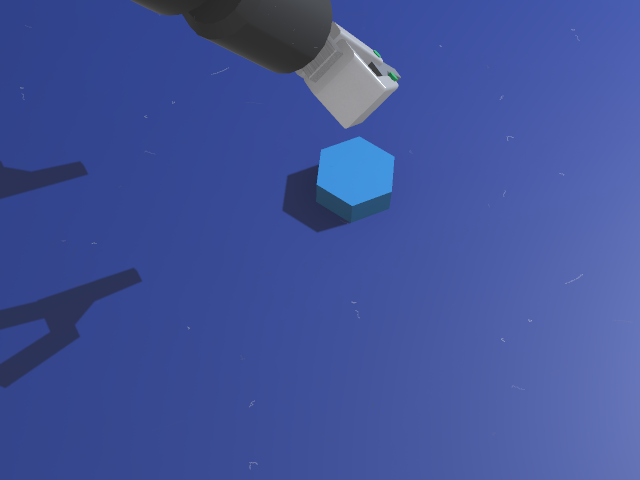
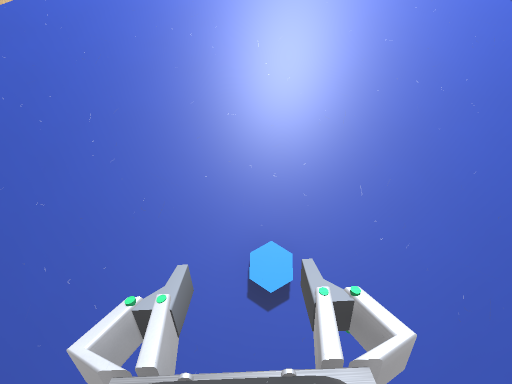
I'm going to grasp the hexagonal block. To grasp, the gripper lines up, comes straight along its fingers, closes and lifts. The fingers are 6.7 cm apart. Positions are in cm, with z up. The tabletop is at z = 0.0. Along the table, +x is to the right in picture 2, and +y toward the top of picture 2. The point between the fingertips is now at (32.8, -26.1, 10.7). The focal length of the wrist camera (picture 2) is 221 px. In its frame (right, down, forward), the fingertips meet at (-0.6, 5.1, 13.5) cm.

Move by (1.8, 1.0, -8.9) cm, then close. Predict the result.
It's held firmly, and lifts cleanly.

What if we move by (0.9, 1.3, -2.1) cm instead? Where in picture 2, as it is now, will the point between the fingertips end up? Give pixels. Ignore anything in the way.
(260, 253)

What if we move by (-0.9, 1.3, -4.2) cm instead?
(238, 253)

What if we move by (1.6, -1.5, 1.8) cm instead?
(275, 310)

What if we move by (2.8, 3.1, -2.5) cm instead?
(285, 228)
